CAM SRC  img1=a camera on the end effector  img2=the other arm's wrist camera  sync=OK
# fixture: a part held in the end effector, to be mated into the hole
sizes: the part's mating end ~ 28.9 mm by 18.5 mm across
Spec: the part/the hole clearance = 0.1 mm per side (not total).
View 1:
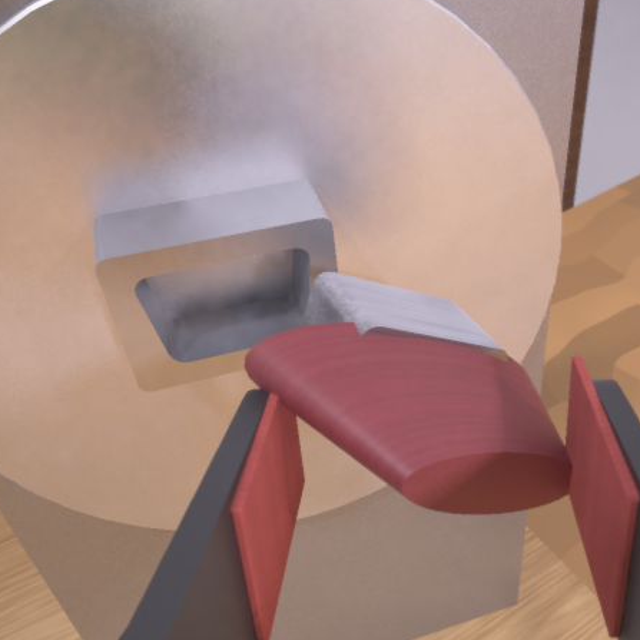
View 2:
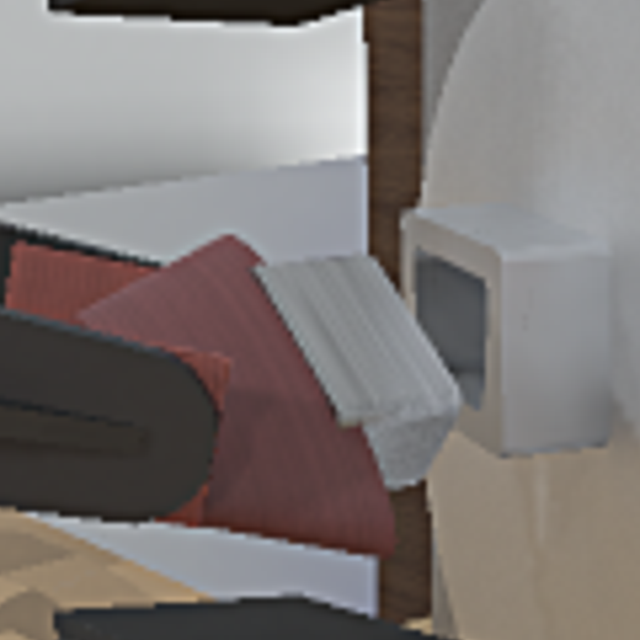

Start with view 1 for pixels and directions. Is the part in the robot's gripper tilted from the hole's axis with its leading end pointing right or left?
left
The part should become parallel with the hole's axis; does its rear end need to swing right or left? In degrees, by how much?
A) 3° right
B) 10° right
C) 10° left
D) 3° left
C
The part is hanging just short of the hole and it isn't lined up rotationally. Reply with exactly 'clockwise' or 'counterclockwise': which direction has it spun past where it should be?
clockwise
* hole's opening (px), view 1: (232, 308)
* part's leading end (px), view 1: (368, 331)
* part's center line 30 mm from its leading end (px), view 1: (464, 442)
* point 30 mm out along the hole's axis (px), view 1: (264, 421)
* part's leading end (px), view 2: (399, 373)
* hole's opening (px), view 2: (449, 328)
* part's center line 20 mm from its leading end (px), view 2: (257, 393)
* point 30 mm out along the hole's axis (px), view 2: (239, 348)
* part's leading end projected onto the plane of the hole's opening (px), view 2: (505, 362)
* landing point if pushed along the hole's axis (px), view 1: (346, 285)
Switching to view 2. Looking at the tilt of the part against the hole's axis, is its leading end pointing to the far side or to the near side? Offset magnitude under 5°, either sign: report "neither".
far side
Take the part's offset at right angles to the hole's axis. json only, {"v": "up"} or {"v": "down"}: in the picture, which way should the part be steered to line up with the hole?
{"v": "up"}
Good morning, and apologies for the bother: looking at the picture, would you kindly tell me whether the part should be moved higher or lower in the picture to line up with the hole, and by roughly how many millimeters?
Higher, by 5.2 mm
